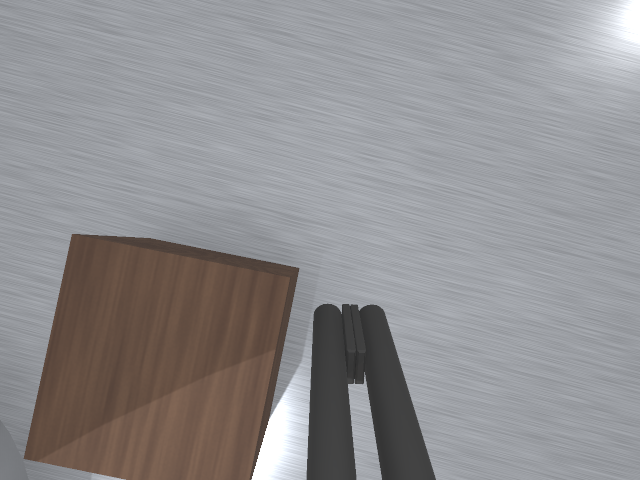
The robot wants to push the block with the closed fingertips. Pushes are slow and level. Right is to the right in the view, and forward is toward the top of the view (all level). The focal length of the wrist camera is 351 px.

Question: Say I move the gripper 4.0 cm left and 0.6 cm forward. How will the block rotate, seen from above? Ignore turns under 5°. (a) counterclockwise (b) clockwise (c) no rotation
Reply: a

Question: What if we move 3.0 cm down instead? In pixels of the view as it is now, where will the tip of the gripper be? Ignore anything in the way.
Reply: (343, 303)

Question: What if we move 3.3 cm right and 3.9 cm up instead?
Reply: (516, 355)

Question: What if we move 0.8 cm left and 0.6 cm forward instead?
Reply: (325, 299)
